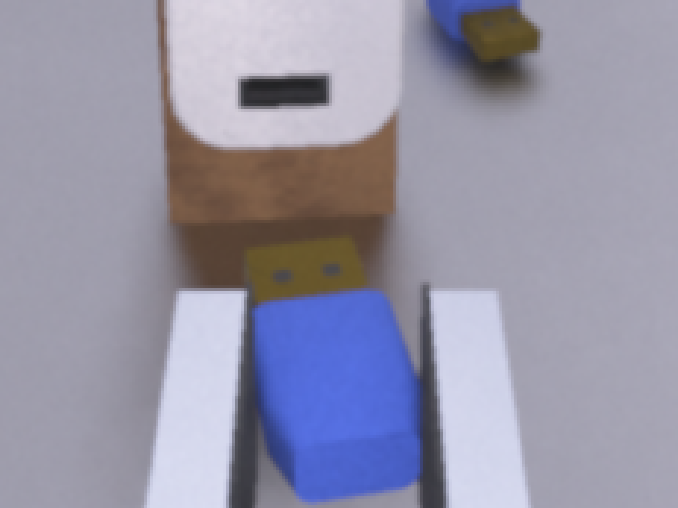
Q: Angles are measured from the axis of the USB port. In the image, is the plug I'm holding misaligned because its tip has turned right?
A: No
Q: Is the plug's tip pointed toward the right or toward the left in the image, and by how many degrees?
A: Toward the left, 7°
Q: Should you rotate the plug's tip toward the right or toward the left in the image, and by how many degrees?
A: Toward the right, 7°
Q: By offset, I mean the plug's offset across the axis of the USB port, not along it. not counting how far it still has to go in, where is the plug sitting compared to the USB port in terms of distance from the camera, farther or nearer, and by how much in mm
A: nearer, 2.4 mm
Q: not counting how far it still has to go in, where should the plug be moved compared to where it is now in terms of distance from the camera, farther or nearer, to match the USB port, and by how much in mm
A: farther, 2.4 mm
